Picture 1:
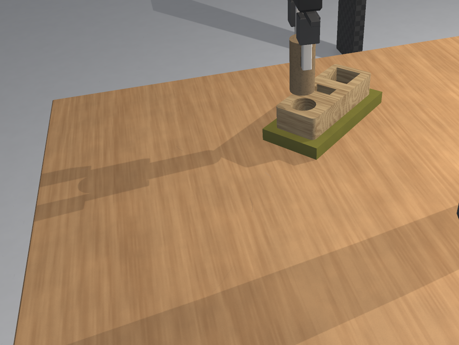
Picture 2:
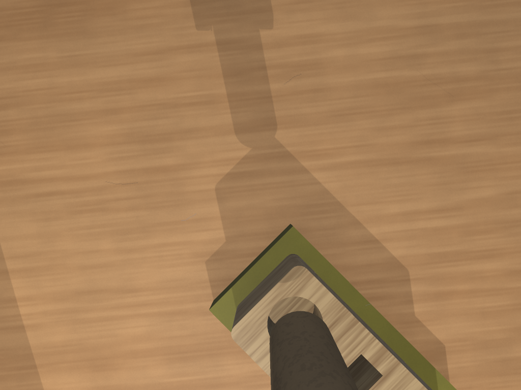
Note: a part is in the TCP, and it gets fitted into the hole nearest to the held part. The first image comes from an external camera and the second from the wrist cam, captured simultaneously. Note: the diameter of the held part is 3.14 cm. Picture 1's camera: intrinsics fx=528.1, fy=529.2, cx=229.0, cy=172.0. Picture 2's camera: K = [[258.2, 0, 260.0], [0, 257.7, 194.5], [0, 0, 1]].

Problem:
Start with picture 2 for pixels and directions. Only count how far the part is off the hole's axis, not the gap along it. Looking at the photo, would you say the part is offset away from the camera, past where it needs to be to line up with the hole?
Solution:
No

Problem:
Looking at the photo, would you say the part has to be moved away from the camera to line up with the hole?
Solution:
Yes

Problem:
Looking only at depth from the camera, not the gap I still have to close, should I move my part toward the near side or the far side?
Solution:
Toward the far side.
